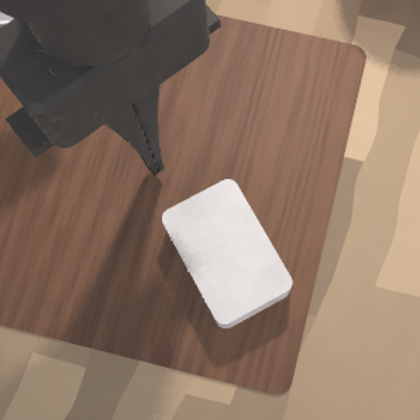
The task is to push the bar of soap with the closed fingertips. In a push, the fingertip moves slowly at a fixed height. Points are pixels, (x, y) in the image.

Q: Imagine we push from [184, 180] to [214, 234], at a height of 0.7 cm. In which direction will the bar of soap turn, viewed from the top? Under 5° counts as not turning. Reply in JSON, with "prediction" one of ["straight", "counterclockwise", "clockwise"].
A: {"prediction": "straight"}
